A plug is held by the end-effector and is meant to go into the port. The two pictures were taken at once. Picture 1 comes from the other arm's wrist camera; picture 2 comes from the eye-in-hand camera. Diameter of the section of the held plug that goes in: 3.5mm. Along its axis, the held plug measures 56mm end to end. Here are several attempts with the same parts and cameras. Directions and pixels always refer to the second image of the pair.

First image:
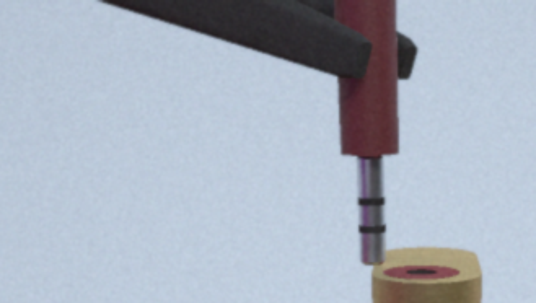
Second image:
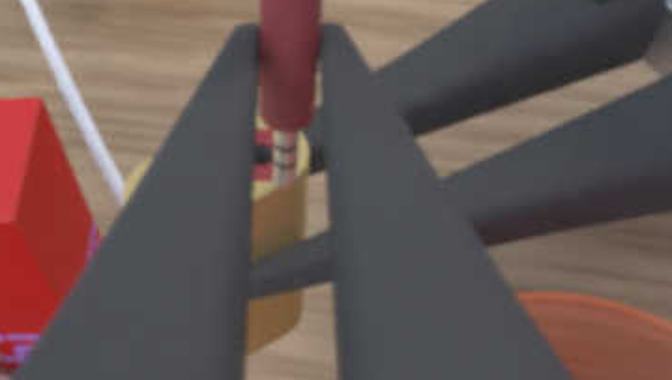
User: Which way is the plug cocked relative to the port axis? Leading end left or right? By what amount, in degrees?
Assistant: left, 1 deg
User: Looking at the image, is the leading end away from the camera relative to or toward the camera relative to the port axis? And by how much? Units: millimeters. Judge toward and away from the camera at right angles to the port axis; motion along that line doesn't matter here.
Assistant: toward, 5 mm
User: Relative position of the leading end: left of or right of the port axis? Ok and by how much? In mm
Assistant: right, 3 mm
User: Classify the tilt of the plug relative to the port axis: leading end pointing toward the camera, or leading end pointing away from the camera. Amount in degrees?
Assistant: 0 deg

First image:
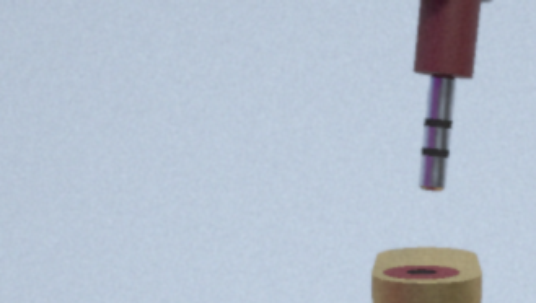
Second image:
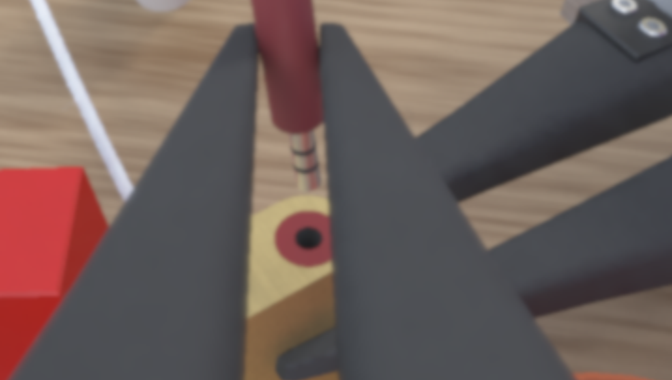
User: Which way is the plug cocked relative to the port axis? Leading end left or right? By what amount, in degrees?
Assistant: right, 6 deg
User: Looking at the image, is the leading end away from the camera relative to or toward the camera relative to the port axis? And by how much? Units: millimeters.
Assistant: away, 2 mm
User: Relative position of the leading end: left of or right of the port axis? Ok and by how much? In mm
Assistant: 0 mm
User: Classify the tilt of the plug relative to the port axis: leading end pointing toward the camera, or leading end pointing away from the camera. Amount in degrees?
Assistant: toward, 3 deg

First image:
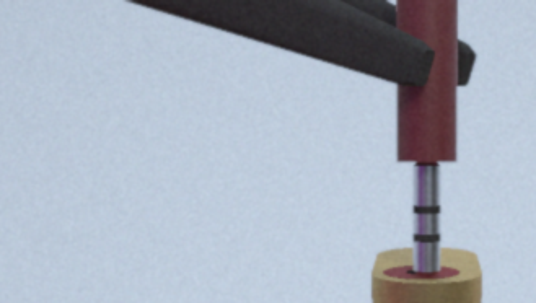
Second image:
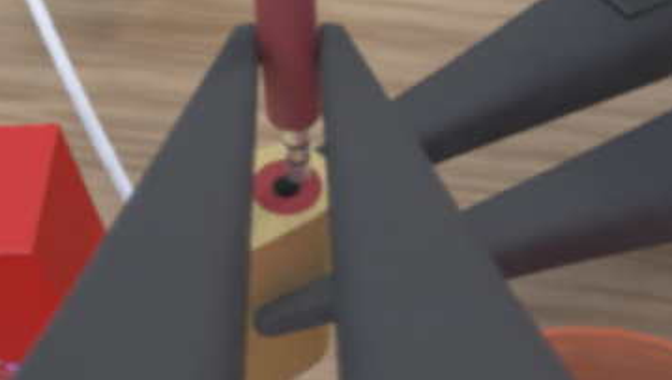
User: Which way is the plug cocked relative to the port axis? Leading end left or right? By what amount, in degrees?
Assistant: right, 3 deg
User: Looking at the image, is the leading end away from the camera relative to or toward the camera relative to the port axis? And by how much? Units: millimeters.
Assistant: away, 2 mm
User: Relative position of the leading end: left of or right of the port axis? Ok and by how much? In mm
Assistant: right, 2 mm
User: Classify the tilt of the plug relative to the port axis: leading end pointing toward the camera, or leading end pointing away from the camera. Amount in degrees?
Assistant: away, 2 deg

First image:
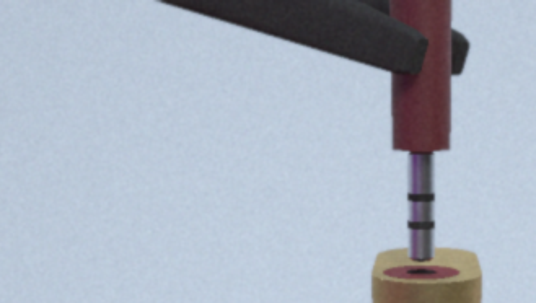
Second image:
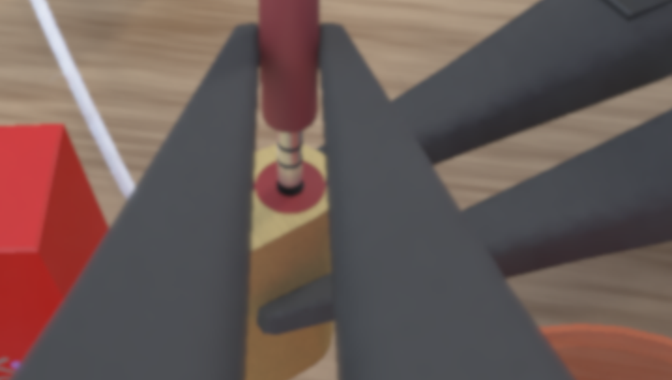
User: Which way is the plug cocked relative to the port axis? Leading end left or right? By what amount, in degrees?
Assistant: 0 deg
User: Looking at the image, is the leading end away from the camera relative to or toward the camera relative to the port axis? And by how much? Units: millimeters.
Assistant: 0 mm
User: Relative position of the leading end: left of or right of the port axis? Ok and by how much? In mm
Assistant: 0 mm
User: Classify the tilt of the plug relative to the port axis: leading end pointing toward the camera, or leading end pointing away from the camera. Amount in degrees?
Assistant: 0 deg

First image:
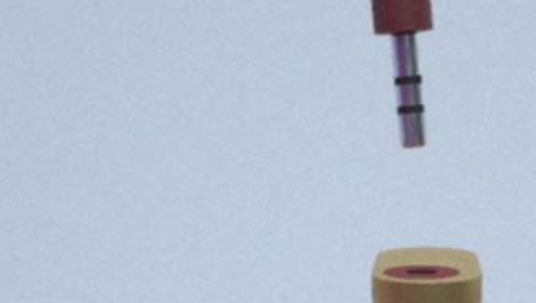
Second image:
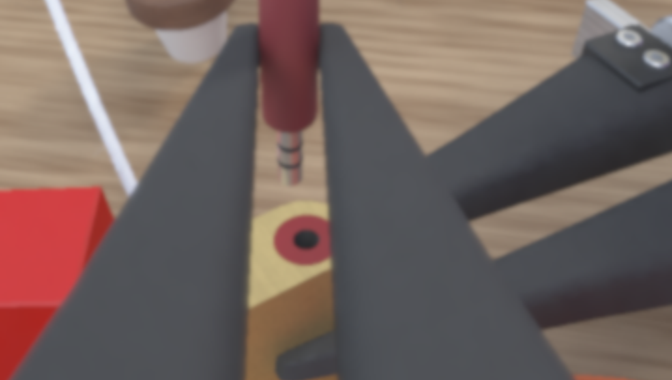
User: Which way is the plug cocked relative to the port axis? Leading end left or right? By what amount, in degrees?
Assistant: left, 2 deg
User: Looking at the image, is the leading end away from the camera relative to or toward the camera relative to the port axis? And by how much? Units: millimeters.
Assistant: toward, 2 mm
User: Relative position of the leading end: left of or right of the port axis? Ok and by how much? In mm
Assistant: left, 2 mm
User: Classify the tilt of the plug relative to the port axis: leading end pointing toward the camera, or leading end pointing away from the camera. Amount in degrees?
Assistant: away, 5 deg
